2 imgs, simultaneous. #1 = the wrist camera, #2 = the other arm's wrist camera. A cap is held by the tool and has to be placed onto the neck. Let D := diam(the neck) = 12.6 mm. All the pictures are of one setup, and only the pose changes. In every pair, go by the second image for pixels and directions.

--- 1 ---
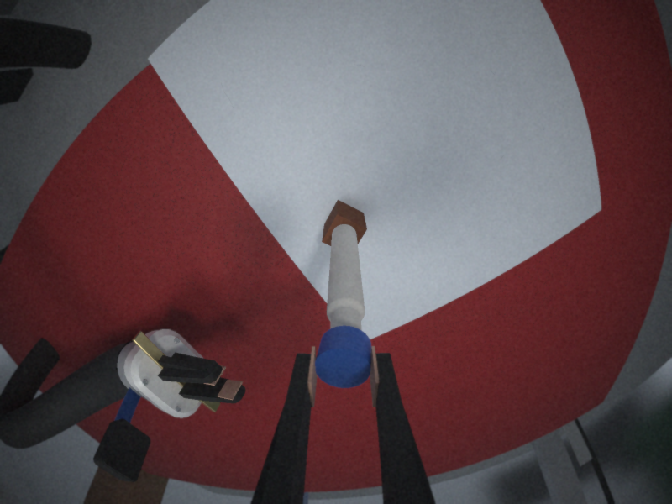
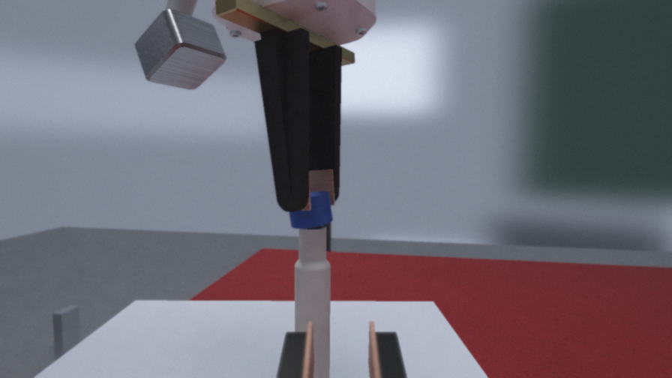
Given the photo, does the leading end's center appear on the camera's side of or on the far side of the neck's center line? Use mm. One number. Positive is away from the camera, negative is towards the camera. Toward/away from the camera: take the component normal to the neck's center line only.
0.0

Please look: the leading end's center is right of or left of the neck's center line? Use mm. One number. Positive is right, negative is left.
-0.2

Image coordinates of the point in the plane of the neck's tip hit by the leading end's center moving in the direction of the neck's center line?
[312, 227]

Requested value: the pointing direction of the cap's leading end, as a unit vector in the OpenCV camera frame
[0.15, 0.98, 0.10]

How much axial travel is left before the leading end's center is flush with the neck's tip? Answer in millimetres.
1.7 mm

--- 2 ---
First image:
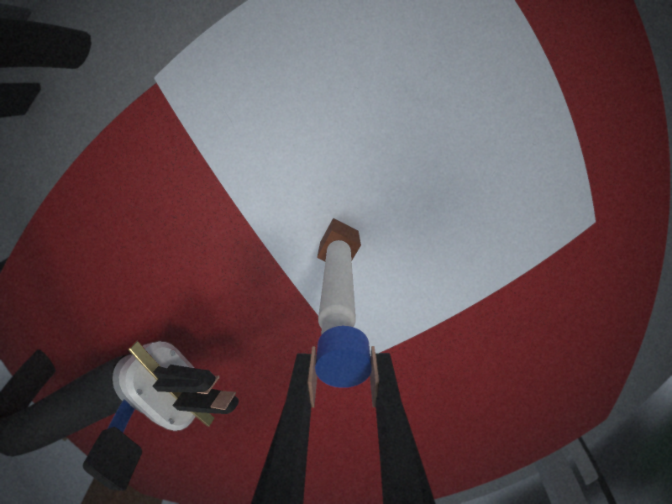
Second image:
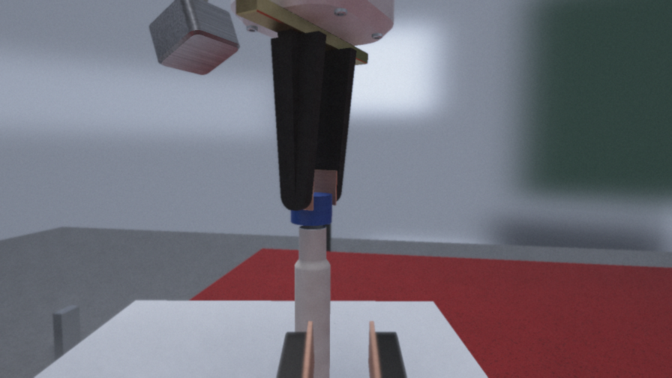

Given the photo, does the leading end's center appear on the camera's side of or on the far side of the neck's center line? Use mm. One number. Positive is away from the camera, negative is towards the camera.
3.7

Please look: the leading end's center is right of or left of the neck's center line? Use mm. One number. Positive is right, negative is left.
-0.6

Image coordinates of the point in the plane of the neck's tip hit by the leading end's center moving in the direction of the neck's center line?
[311, 225]

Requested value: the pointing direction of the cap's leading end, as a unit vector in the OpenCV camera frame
[-0.01, 1.00, 0.08]

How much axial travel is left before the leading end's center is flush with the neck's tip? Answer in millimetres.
1.6 mm

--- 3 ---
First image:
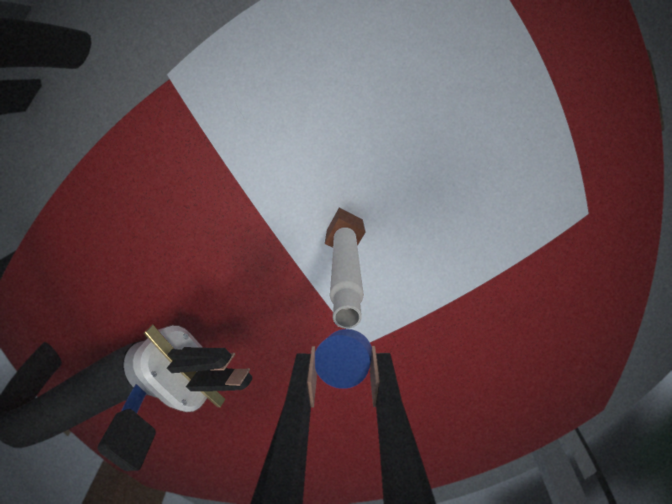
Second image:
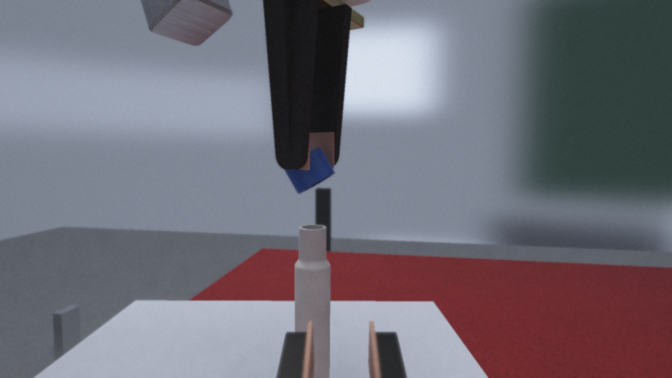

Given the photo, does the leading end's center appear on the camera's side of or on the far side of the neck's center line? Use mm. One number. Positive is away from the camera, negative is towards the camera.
-1.4

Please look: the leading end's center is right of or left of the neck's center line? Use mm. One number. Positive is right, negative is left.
1.8

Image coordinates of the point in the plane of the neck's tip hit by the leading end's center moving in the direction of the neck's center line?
[316, 227]

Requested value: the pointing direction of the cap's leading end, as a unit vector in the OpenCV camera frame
[0.50, 0.87, -0.03]

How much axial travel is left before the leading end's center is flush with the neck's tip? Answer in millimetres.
20.0 mm

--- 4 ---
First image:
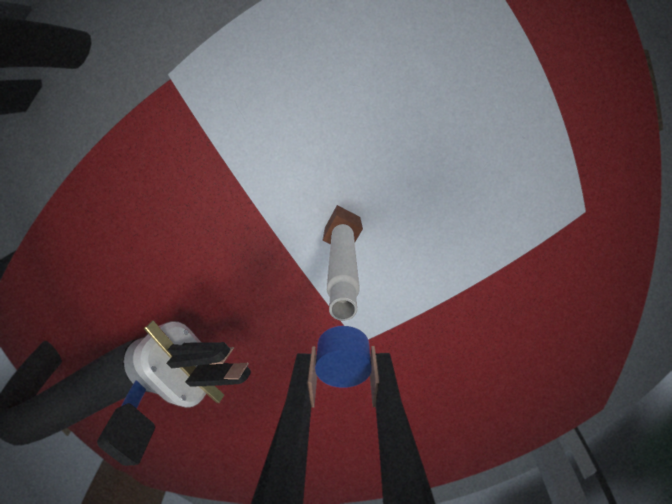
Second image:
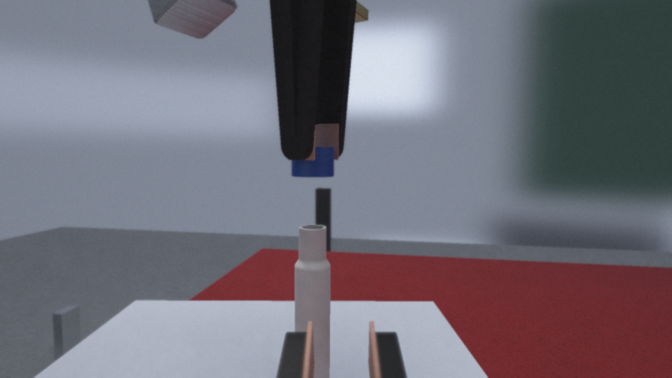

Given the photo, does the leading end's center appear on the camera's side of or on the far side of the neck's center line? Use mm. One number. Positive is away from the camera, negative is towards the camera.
0.0

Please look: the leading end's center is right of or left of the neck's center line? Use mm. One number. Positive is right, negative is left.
0.0

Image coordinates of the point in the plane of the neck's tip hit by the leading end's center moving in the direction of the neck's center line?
[312, 227]

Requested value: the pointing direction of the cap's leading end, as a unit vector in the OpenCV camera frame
[-0.01, 1.00, 0.08]

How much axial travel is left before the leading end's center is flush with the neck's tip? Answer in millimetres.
23.2 mm

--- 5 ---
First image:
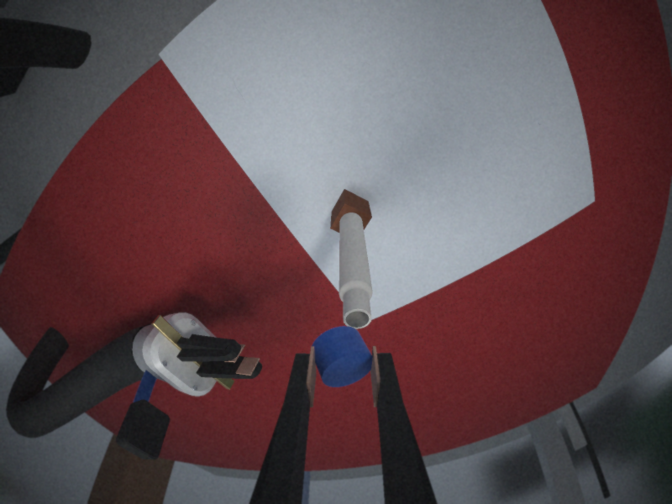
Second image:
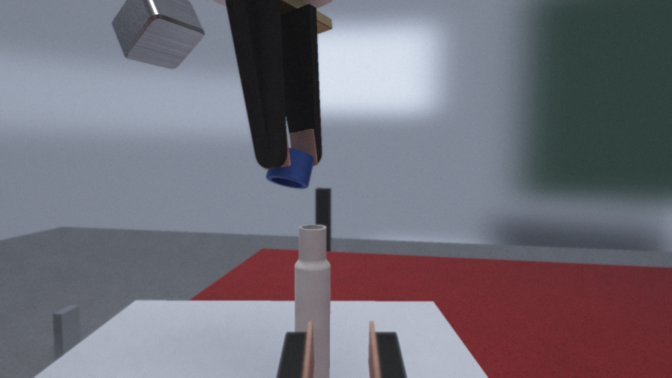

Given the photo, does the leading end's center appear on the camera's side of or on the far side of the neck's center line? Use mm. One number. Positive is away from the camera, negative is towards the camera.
-3.0

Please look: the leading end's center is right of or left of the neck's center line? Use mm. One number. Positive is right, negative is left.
-11.5

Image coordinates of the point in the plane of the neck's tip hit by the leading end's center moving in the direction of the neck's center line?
[287, 228]

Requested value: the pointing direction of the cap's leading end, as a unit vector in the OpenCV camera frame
[-0.20, 0.96, -0.22]

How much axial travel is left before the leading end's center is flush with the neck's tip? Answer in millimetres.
20.5 mm
